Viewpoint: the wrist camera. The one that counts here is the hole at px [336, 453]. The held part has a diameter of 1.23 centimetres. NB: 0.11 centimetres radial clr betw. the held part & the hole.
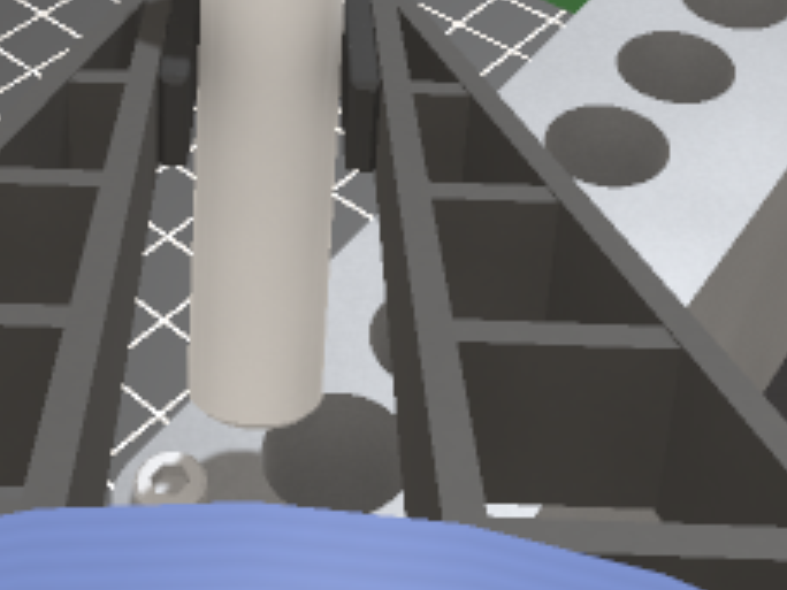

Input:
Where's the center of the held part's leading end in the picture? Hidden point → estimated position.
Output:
(254, 400)
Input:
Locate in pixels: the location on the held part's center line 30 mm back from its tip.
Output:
(268, 86)
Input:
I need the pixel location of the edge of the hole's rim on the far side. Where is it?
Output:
(332, 392)
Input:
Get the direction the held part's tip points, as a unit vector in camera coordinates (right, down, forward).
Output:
[-0.04, 0.97, 0.24]
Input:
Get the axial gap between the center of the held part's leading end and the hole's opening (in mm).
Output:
8.8 mm
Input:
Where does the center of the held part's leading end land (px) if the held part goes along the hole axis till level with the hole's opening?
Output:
(258, 461)
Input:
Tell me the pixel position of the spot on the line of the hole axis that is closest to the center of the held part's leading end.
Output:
(335, 392)
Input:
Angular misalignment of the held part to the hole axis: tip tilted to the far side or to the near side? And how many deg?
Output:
Near side, 22 deg
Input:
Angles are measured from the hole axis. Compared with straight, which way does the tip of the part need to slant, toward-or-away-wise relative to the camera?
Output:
Away from the camera
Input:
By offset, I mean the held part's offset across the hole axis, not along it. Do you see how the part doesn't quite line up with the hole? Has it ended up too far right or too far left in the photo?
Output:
It's ended up too far left.
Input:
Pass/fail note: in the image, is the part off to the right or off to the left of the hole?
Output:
Off to the left
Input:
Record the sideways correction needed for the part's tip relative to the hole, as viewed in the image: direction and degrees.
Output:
Right, 5°
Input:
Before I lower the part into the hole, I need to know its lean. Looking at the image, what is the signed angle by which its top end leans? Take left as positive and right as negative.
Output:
-5°
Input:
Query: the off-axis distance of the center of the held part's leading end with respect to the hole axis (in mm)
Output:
7.4 mm
